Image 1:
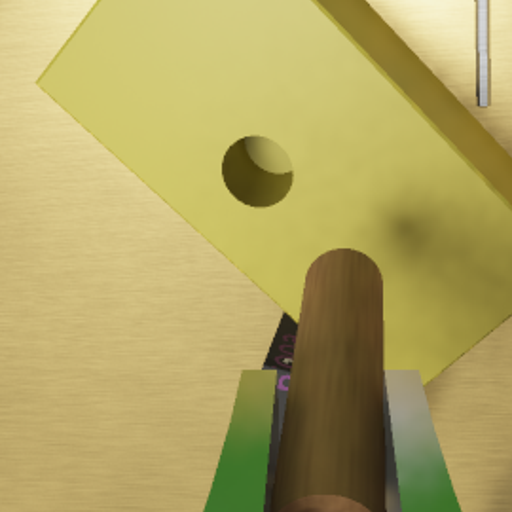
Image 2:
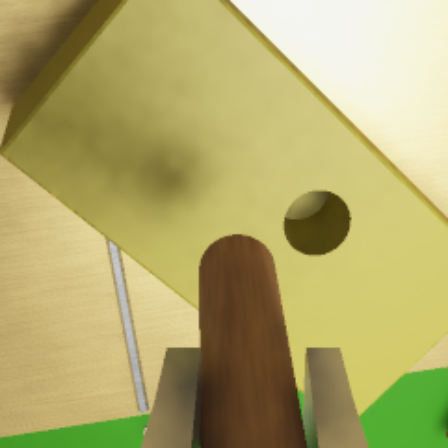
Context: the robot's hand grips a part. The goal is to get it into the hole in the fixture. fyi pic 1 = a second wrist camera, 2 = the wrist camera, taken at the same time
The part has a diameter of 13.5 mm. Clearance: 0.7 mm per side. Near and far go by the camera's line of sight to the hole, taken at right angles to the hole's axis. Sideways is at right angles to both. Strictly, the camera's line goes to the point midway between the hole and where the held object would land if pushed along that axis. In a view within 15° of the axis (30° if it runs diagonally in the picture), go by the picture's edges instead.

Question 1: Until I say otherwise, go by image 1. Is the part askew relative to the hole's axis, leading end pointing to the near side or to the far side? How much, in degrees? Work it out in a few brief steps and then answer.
Leading end at (344,283)
50 mm back along its center line: (333,434)
If it were straight, that would be at (300,435)
The difference has a component of 13.7 px to the near side
At about 6.51 px/mm, that's 13.7 / 6.51 = 2.1 mm
Its back end leans asin(2.1 / 50) = 2° that way, so its leading end points to the far side
Answer: far side, 2°
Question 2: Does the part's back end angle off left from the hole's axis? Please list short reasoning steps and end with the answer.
Leading end at (344,283)
50 mm back along its center line: (333,434)
If it were straight, that would be at (300,435)
The difference has a component of 29.4 px right
At about 7.65 px/mm, that's 29.4 / 7.65 = 3.8 mm
Its back end leans asin(3.8 / 50) = 4° that way, so its leading end points left
Answer: no
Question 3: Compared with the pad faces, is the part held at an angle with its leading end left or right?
right
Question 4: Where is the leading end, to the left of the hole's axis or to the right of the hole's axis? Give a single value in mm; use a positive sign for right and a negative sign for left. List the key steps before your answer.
Leading end at (344,283), hole at (257,172)
Gap along the axis ≈ 38.4 mm
Pushed straight in, it lands at (365,208)
Its miss has a component of 113.5 px right
Scale that way ≈ 4.93 px/mm
Offset = 113.5 / 4.93 = 23.0 mm
Answer: 23.0
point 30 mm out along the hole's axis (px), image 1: (225,223)
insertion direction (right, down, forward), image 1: [0.12, -0.53, 0.84]
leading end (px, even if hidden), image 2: (237,268)
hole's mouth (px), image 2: (317,223)
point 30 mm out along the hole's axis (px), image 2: (347,278)
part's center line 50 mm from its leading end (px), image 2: (250,416)
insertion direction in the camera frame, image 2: [-0.15, -0.51, 0.85]
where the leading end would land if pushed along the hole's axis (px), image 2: (214,198)
